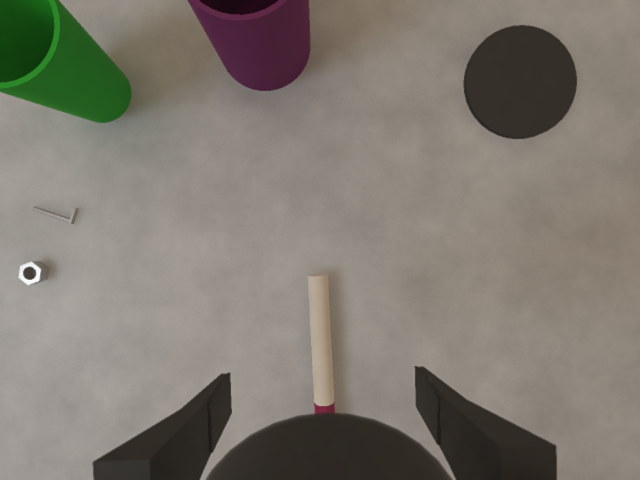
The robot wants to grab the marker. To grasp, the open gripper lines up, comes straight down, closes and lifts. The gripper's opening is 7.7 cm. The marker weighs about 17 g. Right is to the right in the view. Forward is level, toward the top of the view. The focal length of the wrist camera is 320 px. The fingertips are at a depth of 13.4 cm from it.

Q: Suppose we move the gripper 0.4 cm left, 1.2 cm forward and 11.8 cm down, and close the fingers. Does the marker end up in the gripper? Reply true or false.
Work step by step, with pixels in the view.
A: Open fingertips: (267, 303) and (365, 300)
Their height above the table: 0.8 cm
Way in: clear.
The fingers overlap it by 0.8 cm from their tips.
Width at the pads: 1.5 cm
Once gripped, the pads press on it about 5° from head-on.
Weight: about 17 g
Center of mass: (322, 363), 4.9 cm horizontally from the middle of where it's gripped
The pads can hold that.
Answer: true
